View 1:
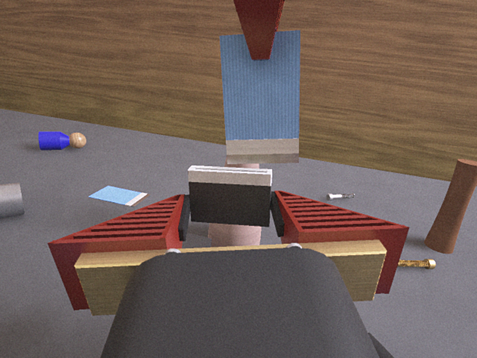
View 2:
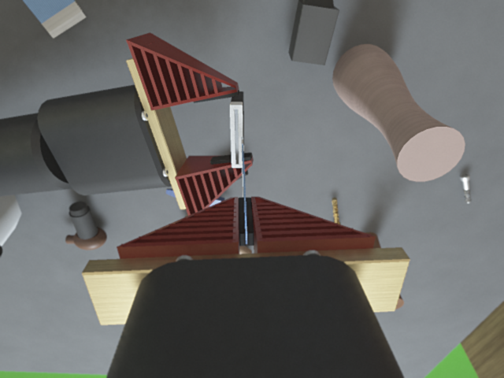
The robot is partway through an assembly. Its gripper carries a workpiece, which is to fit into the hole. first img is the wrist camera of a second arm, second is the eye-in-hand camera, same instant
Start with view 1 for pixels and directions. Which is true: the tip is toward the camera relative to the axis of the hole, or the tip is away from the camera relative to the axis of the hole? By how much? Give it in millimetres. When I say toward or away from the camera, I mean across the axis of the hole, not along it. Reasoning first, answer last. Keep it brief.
View 1: tip at [262, 163], hole at [230, 169]
View 2: tip at [242, 163], hole at [236, 138]
Let g be the gap along the axis, d the offset away from view 1's camera, and s the offset to the right in view 1
s ≈ 13.3 mm
In view 1 it looks 2.6 mm out along the axis: 0.94 g + 0.34 d - 0.02 s = 2.6
In view 2 it looks 4.8 mm across the axis (right is positive): 0.97 d + 0.24 s = 4.8
Solving: g = 2.4 mm, d = 1.7 mm
Answer: away, 1.7 mm
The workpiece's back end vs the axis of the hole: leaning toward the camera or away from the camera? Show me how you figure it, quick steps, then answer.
If it were straight, the workpiece would be seen about 72° from end-on
It's seen about 75° from end-on
Its back end leans 75 - 72 = 3° away from the camera, so its tip points toward the camera
Answer: away
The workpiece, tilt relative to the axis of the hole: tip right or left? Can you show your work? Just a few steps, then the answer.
Tip at [262, 163]
30 mm back along its center line: [260, 87]
If it were straight, that would be at [264, 87]
The difference has a component of 4.1 px left
At about 2.64 px/mm, that's 4.1 / 2.64 = 1.6 mm
Its back end leans asin(1.6 / 30) = 3° that way, so its tip points right
Answer: right
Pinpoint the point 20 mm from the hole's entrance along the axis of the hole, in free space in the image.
[229, 121]
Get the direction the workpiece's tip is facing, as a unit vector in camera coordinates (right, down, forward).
[0.05, 0.95, 0.31]
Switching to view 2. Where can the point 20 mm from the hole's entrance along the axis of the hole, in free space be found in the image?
[234, 155]
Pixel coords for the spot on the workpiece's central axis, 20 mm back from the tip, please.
[243, 180]
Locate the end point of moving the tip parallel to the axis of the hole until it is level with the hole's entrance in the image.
[242, 161]
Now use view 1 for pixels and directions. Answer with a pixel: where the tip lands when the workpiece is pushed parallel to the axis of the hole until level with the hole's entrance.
[262, 168]
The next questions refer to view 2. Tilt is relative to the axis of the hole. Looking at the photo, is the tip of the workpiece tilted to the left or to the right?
To the left.
